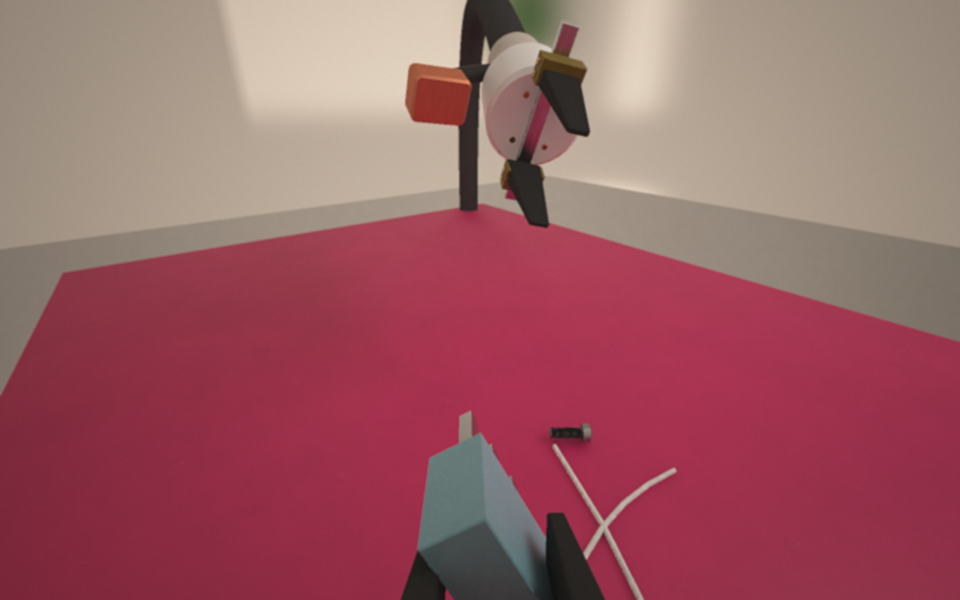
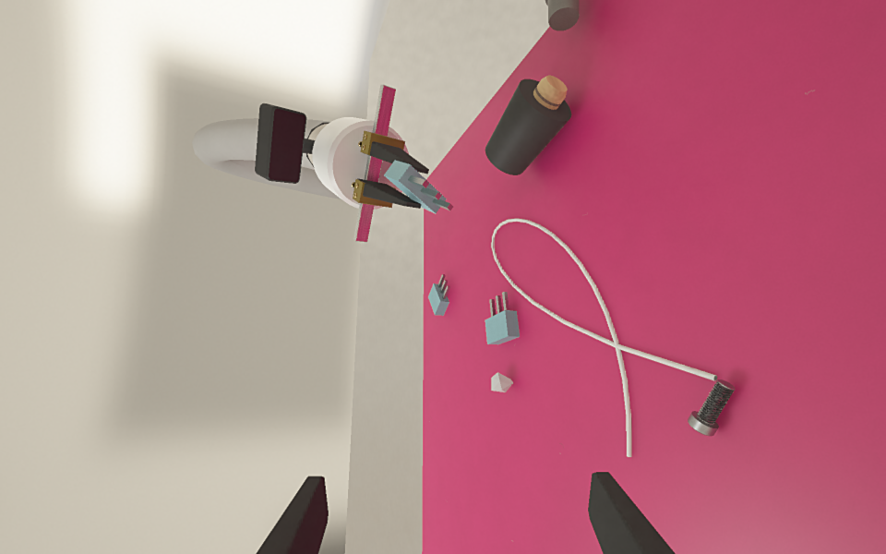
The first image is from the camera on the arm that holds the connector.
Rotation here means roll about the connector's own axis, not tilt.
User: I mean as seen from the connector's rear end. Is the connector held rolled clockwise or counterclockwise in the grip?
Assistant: counterclockwise

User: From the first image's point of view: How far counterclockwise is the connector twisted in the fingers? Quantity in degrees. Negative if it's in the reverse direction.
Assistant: 28

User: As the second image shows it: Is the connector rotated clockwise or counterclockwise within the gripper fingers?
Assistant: clockwise

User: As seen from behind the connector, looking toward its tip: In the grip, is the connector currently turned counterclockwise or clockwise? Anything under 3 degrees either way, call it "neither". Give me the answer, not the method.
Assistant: counterclockwise
